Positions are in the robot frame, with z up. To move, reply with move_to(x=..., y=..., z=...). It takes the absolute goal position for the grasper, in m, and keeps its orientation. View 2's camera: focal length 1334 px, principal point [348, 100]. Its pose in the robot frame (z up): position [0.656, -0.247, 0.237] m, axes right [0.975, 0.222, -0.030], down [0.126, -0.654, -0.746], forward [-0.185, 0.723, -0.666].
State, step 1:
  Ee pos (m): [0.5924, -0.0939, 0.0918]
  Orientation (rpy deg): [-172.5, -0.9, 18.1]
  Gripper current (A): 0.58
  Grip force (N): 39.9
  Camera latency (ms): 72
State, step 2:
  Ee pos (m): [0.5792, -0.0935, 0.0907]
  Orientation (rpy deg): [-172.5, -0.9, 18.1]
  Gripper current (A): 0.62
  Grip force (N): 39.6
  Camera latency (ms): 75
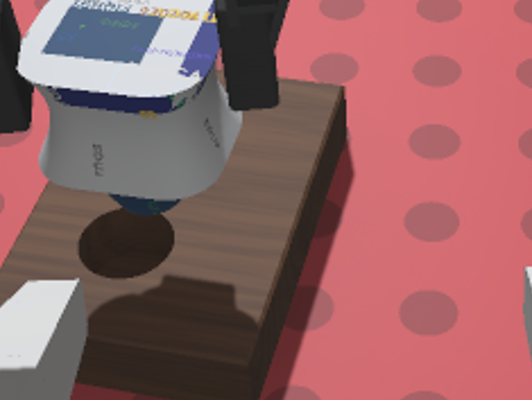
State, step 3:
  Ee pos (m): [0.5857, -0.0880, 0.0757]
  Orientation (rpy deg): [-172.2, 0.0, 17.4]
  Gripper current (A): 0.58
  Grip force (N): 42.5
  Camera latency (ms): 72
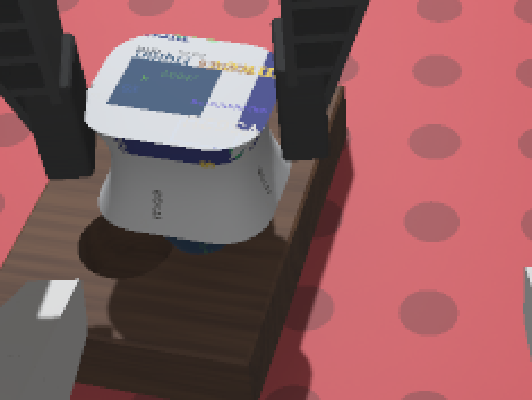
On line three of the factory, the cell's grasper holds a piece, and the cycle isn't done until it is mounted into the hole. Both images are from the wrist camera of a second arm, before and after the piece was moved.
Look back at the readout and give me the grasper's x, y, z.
[0.5857, -0.0880, 0.0757]

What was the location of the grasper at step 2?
[0.5792, -0.0935, 0.0907]

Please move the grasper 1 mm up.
move_to(x=0.5857, y=-0.0880, z=0.0767)
